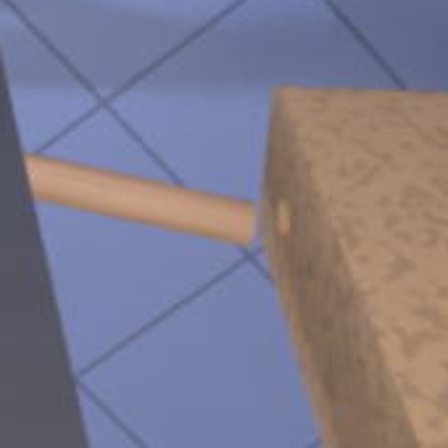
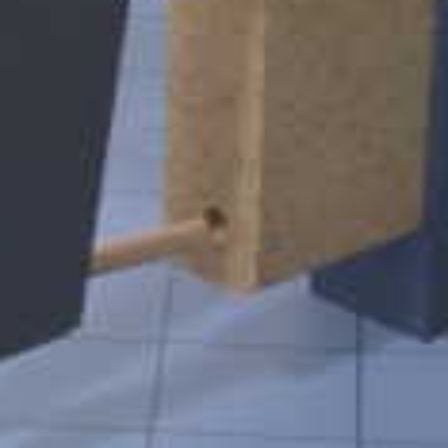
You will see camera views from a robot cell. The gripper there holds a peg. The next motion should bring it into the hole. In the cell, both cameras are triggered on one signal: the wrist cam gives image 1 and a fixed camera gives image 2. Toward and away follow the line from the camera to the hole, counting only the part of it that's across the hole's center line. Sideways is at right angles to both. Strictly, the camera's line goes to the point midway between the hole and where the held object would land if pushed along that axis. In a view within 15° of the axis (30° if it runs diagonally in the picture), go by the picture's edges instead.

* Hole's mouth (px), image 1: (283, 219)
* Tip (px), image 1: (248, 224)
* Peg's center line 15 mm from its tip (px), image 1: (99, 191)
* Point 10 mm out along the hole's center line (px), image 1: (180, 216)
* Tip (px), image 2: (202, 233)
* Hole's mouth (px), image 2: (215, 223)
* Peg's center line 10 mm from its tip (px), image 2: (140, 249)
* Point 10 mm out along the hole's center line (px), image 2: (162, 243)
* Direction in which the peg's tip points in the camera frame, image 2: [0.92, -0.23, 0.33]
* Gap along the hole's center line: 3.2 mm
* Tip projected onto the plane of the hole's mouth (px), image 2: (220, 227)
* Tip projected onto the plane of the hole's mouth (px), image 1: (282, 225)
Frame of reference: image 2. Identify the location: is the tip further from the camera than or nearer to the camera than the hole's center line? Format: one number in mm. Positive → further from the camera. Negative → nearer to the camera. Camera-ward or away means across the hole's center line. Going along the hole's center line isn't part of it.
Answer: -0.5
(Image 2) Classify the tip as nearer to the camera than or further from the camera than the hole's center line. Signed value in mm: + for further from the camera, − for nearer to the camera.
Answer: -0.5
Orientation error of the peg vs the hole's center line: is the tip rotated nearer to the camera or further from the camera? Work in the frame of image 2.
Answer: Nearer
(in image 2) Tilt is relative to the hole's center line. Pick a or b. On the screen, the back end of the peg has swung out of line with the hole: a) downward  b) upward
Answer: b
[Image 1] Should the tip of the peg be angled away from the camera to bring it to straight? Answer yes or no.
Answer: no
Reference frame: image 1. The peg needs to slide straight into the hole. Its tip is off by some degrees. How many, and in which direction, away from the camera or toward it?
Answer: 6 degrees, away from the camera.
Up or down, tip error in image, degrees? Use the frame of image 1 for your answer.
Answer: Down 10°
